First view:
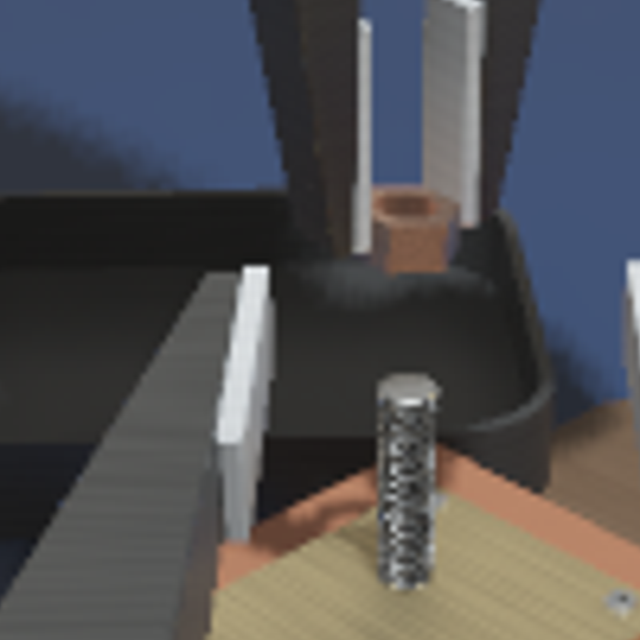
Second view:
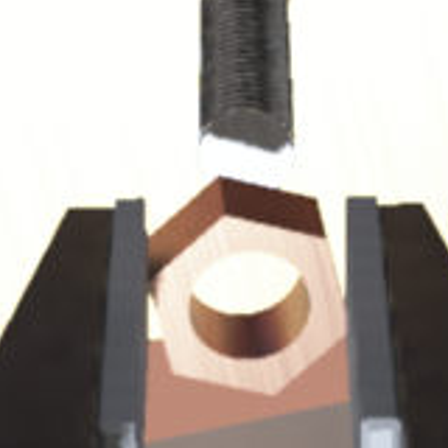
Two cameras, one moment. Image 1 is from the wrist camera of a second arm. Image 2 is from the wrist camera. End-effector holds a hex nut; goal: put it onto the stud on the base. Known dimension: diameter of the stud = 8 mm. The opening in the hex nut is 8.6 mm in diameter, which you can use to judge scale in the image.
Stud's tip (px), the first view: (407,386)
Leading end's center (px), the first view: (402,253)
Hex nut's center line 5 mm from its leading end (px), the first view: (405,218)
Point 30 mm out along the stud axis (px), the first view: (410,181)
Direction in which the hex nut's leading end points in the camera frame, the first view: [-0.08, 0.92, 0.37]
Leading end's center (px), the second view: (242,260)
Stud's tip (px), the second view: (245,155)
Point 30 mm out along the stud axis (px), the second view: (248,348)
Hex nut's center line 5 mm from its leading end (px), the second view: (247,294)
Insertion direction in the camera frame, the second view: [-0.01, -0.42, 0.91]
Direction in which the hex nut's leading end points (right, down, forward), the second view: [-0.08, -0.43, 0.90]
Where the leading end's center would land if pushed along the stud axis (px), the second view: (241,142)
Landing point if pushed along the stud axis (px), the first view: (400,383)
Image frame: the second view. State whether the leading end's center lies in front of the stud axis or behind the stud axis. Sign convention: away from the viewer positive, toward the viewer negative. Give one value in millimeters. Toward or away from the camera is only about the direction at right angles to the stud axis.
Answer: -1.1
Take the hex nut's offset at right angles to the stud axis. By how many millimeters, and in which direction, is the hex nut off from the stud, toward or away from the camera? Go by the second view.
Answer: 1.1 mm toward the camera
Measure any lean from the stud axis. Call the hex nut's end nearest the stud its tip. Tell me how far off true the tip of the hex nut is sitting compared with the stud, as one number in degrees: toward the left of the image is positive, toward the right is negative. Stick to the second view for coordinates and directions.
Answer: 4°
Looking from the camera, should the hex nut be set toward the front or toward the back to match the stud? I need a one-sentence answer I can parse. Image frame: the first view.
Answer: It should be set toward the front.
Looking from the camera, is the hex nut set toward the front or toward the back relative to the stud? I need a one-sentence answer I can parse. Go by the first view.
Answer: It is set toward the back.
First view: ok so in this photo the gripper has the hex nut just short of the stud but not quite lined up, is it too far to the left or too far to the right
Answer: too far to the left
